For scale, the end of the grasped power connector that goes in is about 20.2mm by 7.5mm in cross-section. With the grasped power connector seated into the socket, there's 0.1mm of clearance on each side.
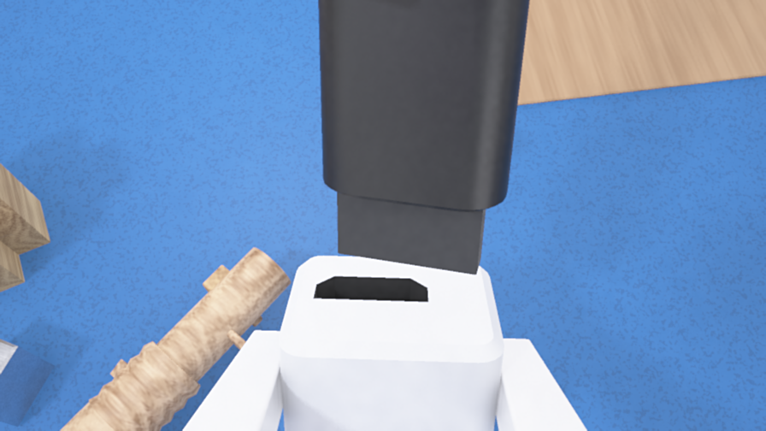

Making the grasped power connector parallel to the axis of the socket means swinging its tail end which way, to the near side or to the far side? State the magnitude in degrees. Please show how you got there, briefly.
Tip at [411, 252]
30 mm back along its center line: [420, 46]
If it were straight, that would be at [420, 46]
The difference has a component of 0.0 px to the near side
At about 1.83 px/mm, that's 0.0 / 1.83 = 0.0 mm
Its tail end leans asin(0.0 / 30) = 0° that way
So: 0 degrees
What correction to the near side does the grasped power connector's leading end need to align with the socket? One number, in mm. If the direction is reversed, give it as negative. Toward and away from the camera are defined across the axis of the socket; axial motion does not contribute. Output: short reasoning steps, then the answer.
Tip at [411, 252], socket at [371, 288]
Gap along the axis ≈ 17.6 mm
Pushed straight in, it lands at [407, 347]
Its miss has a component of 58.0 px to the near side
Scale that way ≈ 3.5 px/mm
Offset = 58.0 / 3.5 = 16.6 mm
So: -16.6
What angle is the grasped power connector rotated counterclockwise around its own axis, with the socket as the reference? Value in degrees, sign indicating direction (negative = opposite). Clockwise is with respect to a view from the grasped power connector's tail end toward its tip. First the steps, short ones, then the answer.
Across its tip, its midline runs from [345, 242] to [480, 262]
Matched to the socket, that would run from [342, 250] to [480, 254]
So it's rolled about 14° clockwise
So: -14
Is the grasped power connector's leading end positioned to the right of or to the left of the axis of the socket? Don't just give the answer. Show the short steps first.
Tip at [411, 252], socket at [371, 288]
Gap along the axis ≈ 17.6 mm
Pushed straight in, it lands at [407, 347]
Its miss has a component of 36.9 px right
Scale that way ≈ 5.86 px/mm
Offset = 36.9 / 5.86 = 6.3 mm
So: Right
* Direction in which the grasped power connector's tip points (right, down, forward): [-0.02, 0.89, 0.46]
